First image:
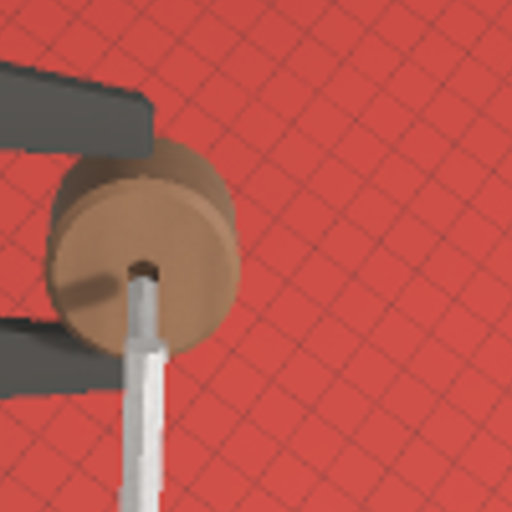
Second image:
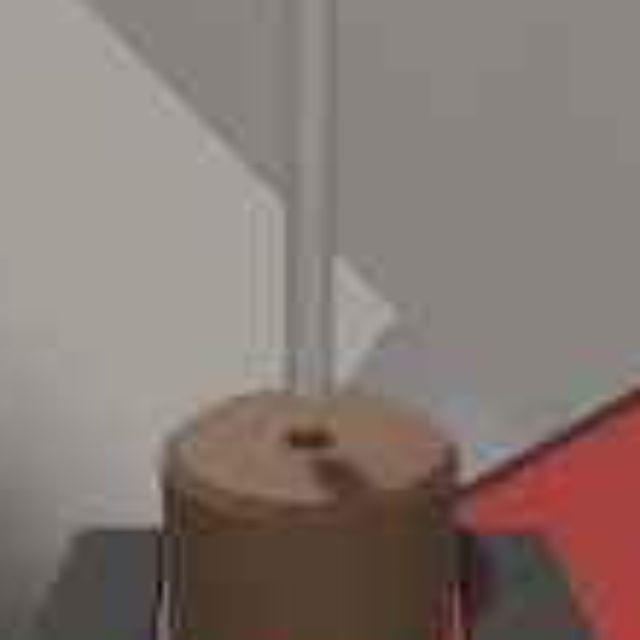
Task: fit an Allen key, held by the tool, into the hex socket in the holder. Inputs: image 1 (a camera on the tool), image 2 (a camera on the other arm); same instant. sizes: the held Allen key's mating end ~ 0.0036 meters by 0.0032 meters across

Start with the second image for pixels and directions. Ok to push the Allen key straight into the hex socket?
Yes. It's lined up and straight, so guide it straight in.
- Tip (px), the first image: (141, 289)
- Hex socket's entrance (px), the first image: (143, 275)
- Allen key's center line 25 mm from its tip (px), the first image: (140, 384)
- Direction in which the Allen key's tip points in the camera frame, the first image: [0.00, -0.51, 0.86]
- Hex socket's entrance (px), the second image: (309, 440)
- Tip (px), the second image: (310, 391)
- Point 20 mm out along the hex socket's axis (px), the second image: (310, 190)
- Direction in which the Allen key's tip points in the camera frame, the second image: [0.00, 0.89, 0.46]
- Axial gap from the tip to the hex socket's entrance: 4.1 mm
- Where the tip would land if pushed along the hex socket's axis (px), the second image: (309, 441)
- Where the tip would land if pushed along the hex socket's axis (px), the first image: (142, 275)
